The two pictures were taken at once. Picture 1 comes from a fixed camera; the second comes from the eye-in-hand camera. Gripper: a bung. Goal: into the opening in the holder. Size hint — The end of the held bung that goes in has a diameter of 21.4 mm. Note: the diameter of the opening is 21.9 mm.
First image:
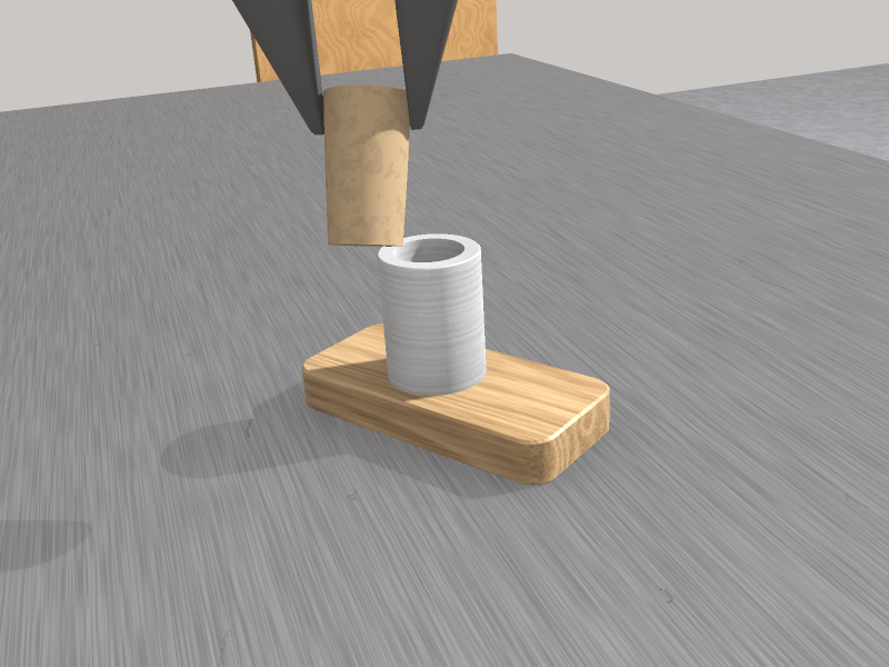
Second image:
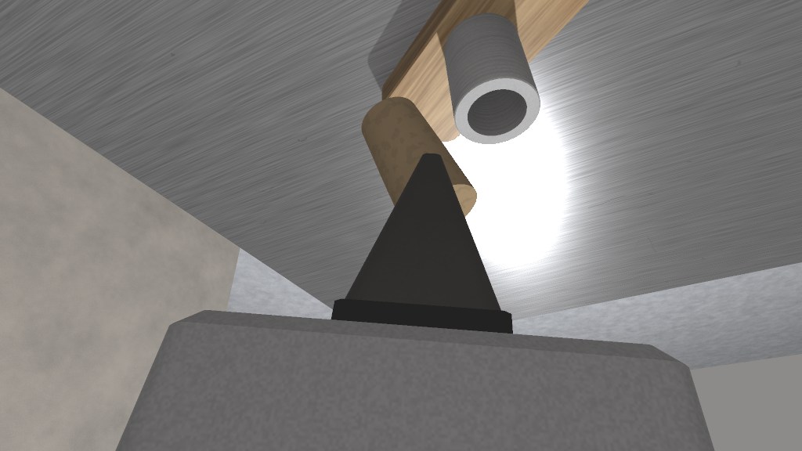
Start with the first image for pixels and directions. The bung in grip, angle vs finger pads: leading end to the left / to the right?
left
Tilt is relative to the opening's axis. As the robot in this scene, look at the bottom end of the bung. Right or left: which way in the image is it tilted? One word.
left
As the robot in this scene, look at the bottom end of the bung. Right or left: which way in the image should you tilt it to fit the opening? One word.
right
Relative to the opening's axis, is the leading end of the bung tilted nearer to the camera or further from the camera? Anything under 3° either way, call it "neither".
nearer
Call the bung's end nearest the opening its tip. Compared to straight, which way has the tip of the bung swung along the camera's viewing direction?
Toward the camera
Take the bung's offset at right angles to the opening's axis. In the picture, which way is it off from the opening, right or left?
left
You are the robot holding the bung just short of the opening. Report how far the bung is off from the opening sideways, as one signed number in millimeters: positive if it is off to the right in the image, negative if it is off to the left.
-17.6 mm
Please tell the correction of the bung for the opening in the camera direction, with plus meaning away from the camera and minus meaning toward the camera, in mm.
+37.5 mm
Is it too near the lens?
Yes
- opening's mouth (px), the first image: (428, 250)
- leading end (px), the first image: (365, 245)
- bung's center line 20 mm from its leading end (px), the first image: (366, 168)
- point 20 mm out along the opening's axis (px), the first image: (424, 186)
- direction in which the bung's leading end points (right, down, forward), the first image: [-0.02, 1.00, 0.07]
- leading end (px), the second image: (389, 121)
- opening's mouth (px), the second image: (496, 113)
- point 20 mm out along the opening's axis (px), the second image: (506, 152)
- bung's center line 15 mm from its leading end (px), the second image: (407, 153)
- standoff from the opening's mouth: 15.7 mm
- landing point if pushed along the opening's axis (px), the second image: (388, 91)
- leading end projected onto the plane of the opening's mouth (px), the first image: (370, 300)
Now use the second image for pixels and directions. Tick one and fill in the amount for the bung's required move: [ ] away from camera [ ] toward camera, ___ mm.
Away from camera, 18.6 mm
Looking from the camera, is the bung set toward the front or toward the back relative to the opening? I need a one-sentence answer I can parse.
It is set toward the front.
